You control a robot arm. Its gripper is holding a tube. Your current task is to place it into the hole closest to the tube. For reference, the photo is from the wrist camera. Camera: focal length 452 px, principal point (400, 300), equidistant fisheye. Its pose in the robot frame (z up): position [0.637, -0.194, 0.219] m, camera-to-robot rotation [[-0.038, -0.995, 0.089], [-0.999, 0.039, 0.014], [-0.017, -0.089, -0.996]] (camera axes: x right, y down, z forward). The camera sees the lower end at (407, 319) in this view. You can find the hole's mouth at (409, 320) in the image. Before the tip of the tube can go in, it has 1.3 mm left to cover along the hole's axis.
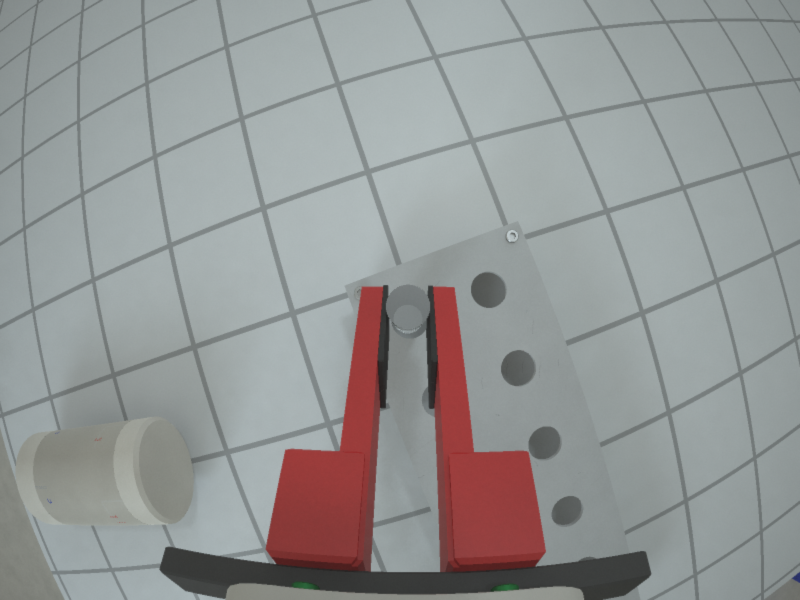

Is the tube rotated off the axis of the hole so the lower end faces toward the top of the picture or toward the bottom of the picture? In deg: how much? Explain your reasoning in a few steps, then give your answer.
Lower end at (407, 319)
50 mm back along its center line: (408, 310)
If it were straight, that would be at (407, 311)
The difference has a component of 1.0 px toward the top of the picture
At about 3.33 px/mm, that's 1.0 / 3.33 = 0.3 mm
Its top leans asin(0.3 / 50) = 0° that way
=> 0 degrees

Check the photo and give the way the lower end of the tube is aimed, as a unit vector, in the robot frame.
[-0.01, 0.00, -1.00]

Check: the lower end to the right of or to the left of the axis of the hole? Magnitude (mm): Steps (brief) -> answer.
Lower end at (407, 319), hole at (409, 320)
Gap along the axis ≈ 1.3 mm
Pushed straight in, it lands at (407, 319)
Its miss has a component of 2.0 px to the left
Scale that way ≈ 2.42 px/mm
Offset = 2.0 / 2.42 = 0.8 mm
=> left, 0.8 mm

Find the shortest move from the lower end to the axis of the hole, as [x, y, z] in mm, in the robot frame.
[-0.3, -0.8, 0.0]

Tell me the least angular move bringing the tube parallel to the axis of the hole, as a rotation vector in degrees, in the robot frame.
[0, 0, 0]

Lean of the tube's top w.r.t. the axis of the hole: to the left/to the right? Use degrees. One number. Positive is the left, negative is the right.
0
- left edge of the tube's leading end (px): (395, 319)
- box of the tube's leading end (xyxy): [395, 306, 420, 332]
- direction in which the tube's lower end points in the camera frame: [0.02, 0.09, 1.00]
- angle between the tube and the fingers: 43 degrees
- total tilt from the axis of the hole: 0 degrees
